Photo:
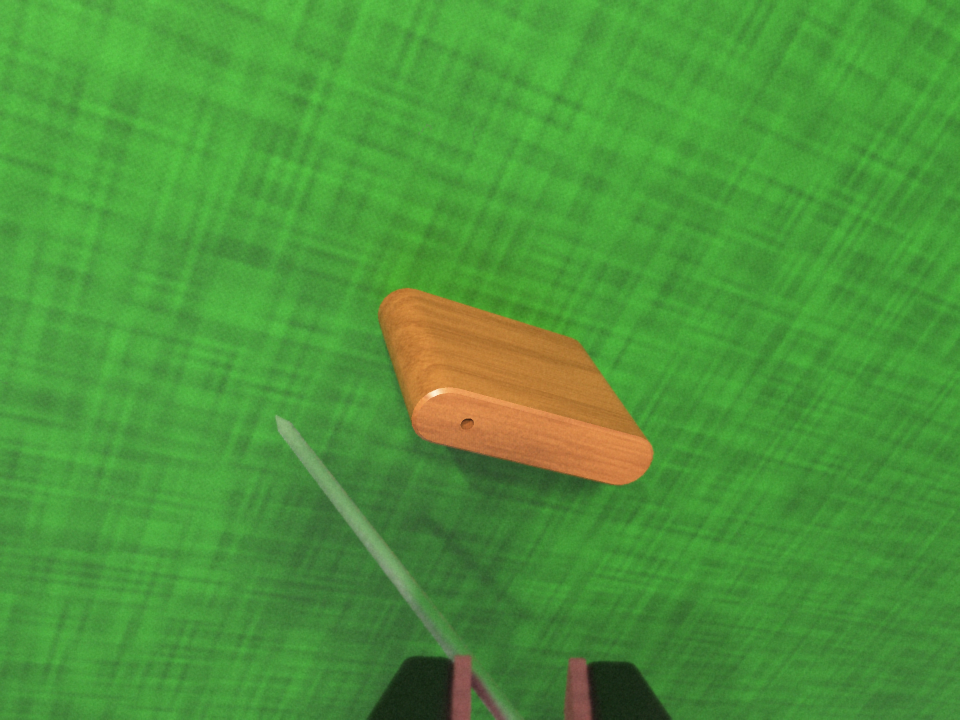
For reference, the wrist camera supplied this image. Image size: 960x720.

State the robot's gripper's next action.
Swing the held pin's tail end 18 degrees left and 5 degrees to the near side, pivoting on its leading end. Move the held pin 34.6 mm right and 34.5 mm to the far side. Then push it straight in.
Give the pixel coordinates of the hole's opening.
(467, 424)
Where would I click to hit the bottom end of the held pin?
(276, 416)
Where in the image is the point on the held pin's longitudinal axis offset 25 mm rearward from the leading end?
(340, 500)
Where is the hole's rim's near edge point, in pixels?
(466, 418)
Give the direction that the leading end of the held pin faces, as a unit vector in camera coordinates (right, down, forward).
[-0.55, -0.45, 0.70]
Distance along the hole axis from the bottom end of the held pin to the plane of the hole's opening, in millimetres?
28.3 mm
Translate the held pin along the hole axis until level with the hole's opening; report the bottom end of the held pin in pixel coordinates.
(268, 335)
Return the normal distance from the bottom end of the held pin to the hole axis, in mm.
48.8
